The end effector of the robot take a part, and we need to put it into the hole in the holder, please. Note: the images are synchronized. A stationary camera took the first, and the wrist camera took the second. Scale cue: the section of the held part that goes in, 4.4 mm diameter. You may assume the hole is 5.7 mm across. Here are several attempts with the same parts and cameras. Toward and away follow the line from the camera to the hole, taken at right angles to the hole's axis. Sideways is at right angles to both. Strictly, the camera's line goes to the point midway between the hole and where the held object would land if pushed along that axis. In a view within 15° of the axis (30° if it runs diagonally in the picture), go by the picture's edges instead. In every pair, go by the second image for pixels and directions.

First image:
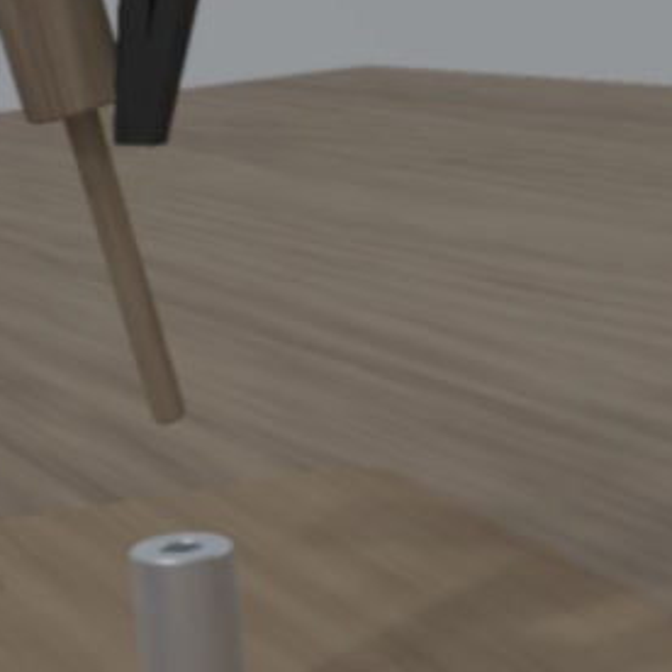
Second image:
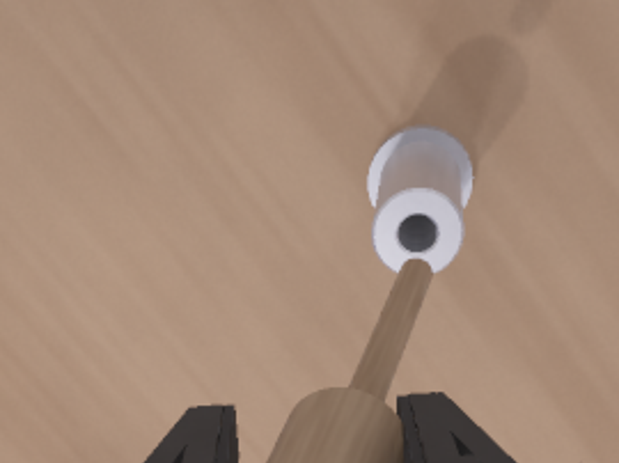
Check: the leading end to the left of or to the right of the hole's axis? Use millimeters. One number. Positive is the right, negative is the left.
+0.2

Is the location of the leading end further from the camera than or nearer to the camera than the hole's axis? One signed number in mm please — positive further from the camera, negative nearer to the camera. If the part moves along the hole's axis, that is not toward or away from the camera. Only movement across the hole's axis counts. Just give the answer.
-0.2

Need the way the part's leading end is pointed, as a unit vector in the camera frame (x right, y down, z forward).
[0.30, -0.60, 0.74]

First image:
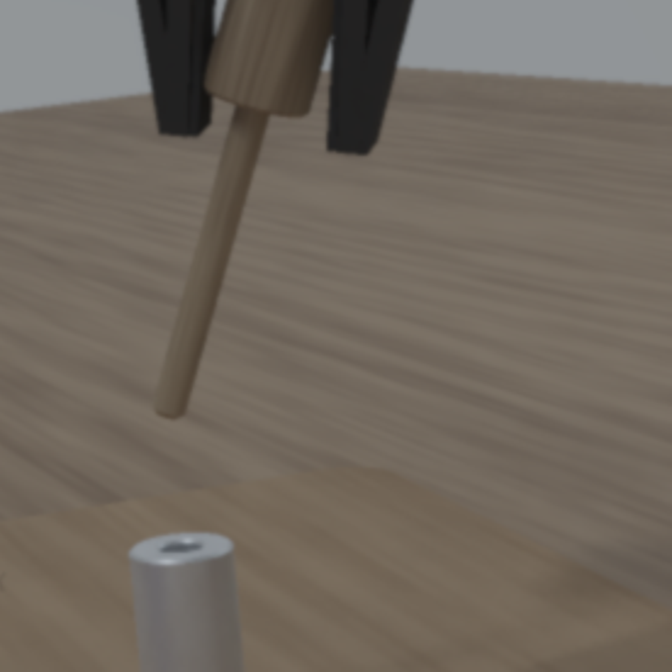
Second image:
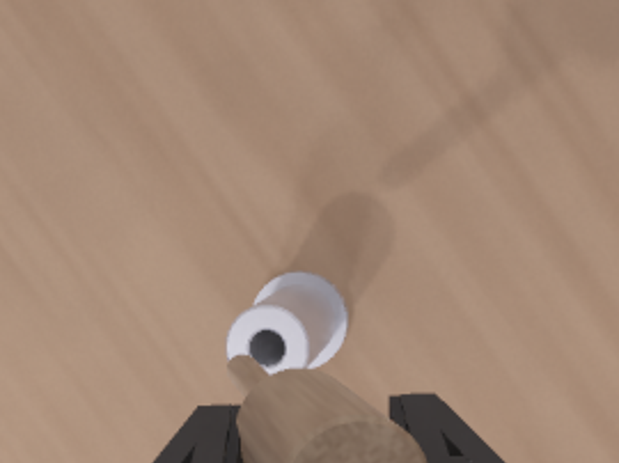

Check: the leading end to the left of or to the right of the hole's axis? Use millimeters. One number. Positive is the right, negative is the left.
-0.2

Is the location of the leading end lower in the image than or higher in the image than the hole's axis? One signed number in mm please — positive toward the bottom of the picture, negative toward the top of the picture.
0.0

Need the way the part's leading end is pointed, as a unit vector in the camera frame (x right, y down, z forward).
[-0.13, -0.28, 0.95]

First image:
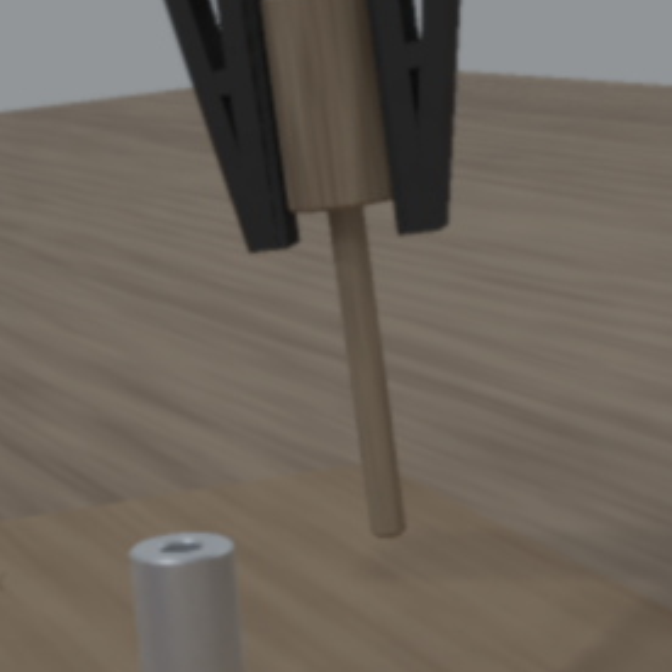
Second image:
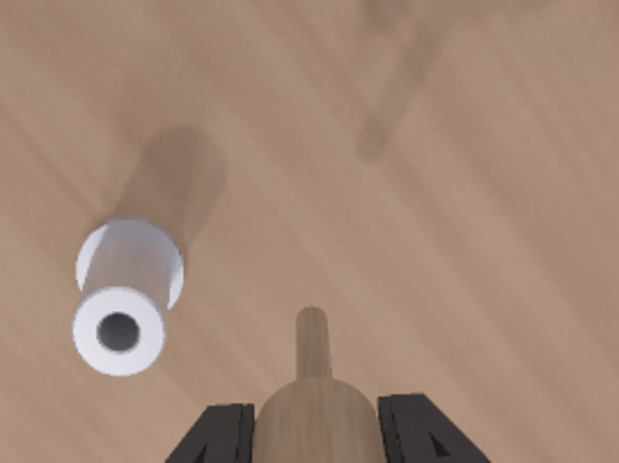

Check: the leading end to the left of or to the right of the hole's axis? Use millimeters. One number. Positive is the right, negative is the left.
+27.1

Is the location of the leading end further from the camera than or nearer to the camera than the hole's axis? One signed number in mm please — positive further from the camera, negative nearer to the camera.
-1.7

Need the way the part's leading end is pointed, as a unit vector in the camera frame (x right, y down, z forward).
[0.05, -0.45, 0.89]

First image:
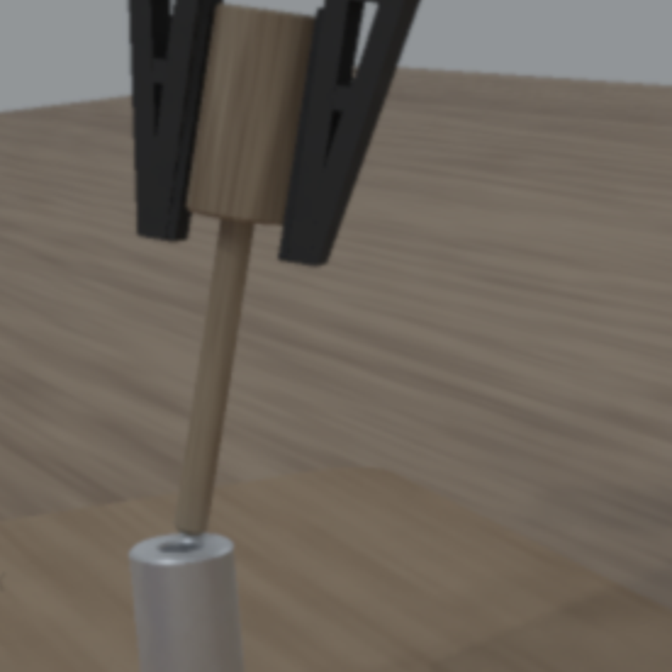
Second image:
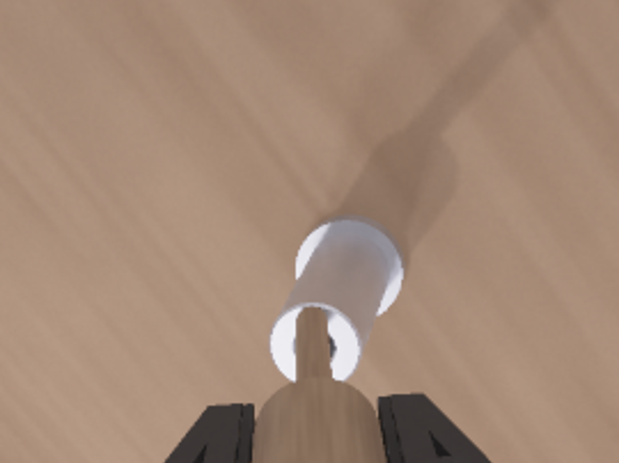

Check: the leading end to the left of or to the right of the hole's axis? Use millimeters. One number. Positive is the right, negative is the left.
-2.0

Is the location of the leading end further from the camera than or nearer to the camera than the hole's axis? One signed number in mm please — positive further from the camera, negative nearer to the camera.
-4.0

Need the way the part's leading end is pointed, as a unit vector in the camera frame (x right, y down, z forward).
[0.05, -0.45, 0.89]

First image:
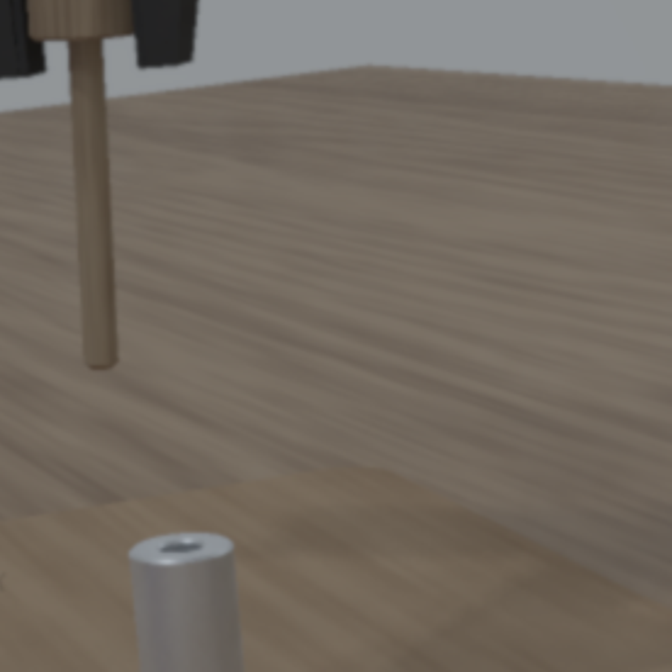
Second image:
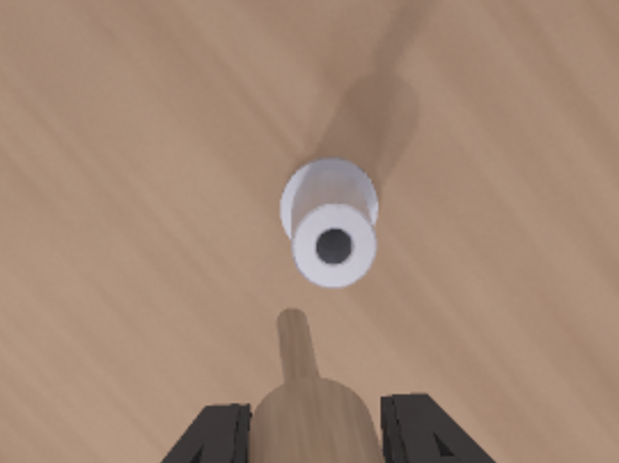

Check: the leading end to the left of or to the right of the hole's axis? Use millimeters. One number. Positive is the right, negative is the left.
-6.5

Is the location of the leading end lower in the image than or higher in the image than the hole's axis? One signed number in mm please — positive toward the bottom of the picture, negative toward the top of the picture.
+4.6

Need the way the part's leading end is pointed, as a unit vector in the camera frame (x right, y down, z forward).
[0.00, -0.45, 0.90]

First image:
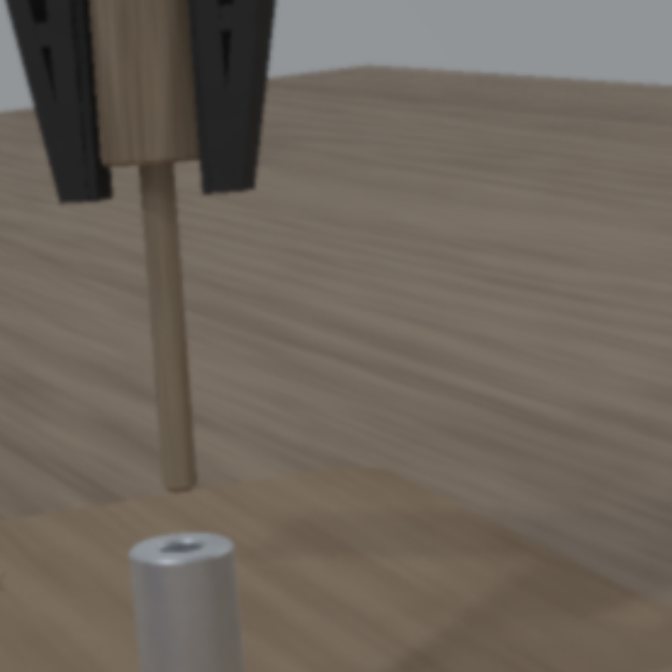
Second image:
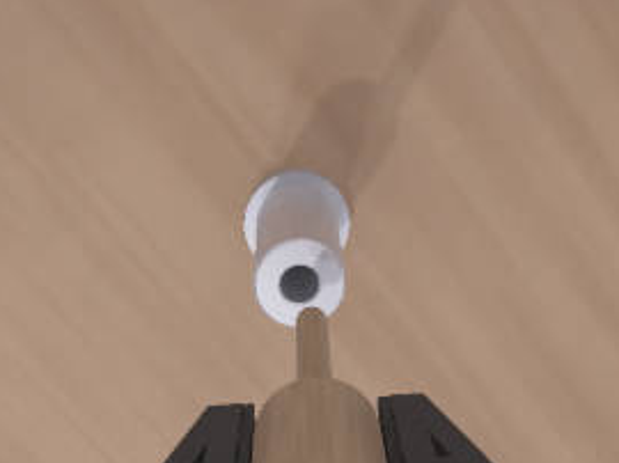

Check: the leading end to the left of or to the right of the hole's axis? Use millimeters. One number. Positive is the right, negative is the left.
+1.3

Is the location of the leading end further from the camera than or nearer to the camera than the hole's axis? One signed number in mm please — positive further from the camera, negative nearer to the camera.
+2.3

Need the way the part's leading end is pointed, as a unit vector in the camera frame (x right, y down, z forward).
[0.05, -0.45, 0.89]
